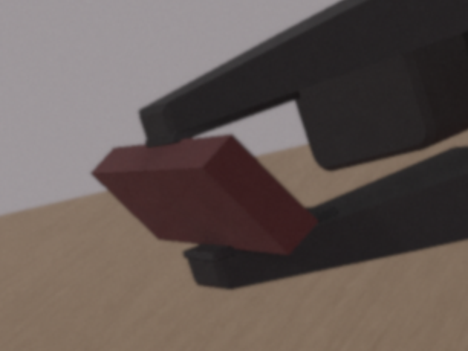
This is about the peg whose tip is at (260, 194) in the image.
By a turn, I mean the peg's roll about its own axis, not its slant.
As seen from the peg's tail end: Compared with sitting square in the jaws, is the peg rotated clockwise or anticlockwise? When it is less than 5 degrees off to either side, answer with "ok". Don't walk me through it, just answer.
Clockwise
